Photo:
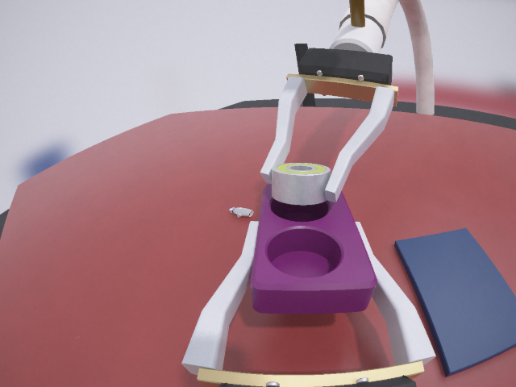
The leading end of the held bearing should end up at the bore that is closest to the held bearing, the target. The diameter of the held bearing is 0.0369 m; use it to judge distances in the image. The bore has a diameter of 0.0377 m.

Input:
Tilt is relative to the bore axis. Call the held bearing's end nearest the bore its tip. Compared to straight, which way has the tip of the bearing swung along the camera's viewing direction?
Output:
Toward the camera
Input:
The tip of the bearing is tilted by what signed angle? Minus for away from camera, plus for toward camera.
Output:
+10°
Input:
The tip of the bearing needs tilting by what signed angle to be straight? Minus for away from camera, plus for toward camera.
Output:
-10°
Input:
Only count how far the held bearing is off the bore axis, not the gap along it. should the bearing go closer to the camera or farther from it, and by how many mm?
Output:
closer to the camera, 2.6 mm
